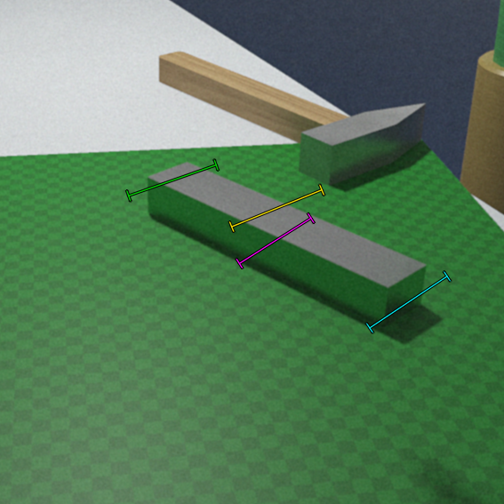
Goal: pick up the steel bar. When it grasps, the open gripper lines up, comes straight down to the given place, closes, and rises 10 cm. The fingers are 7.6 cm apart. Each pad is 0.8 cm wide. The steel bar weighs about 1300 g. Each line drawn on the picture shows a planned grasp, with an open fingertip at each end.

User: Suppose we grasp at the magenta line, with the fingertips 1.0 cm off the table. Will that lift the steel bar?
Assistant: Yes
